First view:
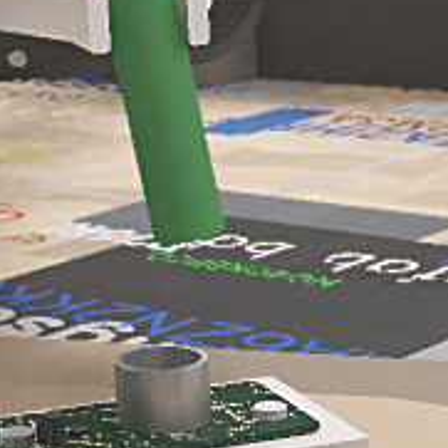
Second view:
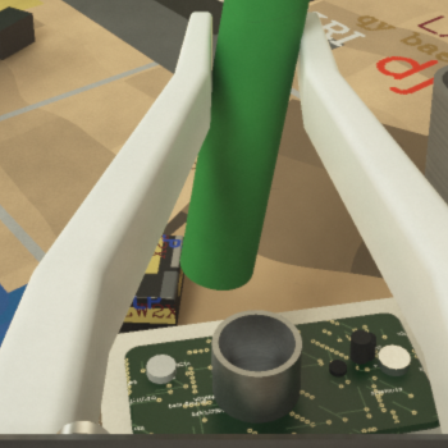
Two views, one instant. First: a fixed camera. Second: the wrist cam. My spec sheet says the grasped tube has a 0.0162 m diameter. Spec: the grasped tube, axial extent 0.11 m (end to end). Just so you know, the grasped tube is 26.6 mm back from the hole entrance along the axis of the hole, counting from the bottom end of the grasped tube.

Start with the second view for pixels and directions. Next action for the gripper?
Tilt the grasped tube's tail end 9 deg left, pivoting on its tip. Move the grasped tube 9 mm right and 5 mm to the far side. Then push it straight in.
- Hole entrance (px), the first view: [160, 358]
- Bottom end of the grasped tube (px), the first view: [189, 233]
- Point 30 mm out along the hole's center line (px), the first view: [152, 226]
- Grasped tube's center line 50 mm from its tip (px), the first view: [142, 17]
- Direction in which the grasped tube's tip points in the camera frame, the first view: [0.23, 0.96, 0.14]
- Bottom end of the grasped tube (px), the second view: [216, 264]
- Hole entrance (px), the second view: [256, 342]
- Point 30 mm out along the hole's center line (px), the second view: [258, 237]
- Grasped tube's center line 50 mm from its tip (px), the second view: [254, 63]
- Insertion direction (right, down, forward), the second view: [0.00, 0.92, 0.39]
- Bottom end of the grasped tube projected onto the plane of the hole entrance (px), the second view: [217, 358]
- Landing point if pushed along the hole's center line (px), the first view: [196, 348]
